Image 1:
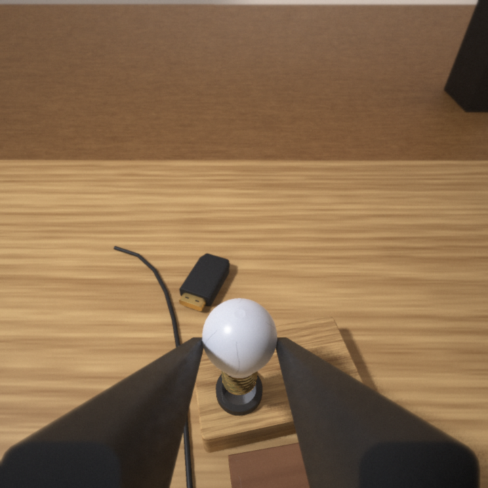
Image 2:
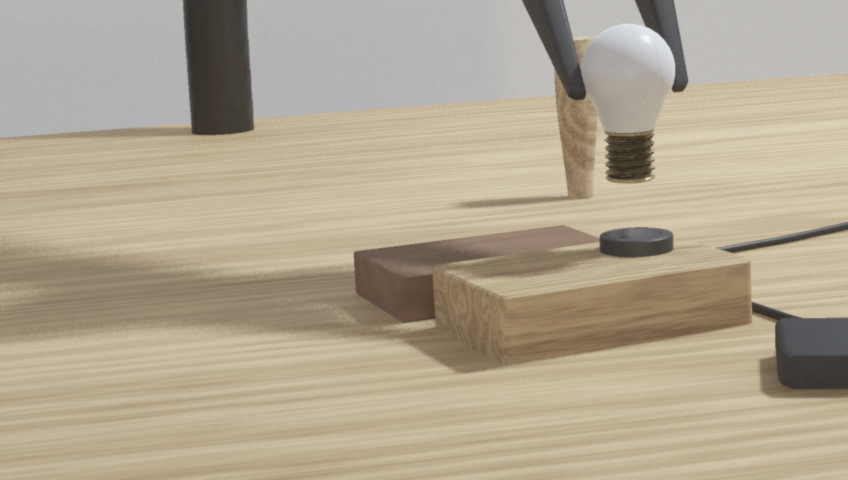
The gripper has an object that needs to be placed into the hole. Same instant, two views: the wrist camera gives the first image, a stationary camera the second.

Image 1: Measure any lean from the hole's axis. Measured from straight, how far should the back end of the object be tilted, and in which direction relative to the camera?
2°, toward the camera
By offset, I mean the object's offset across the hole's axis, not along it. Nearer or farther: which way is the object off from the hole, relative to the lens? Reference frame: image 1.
Nearer
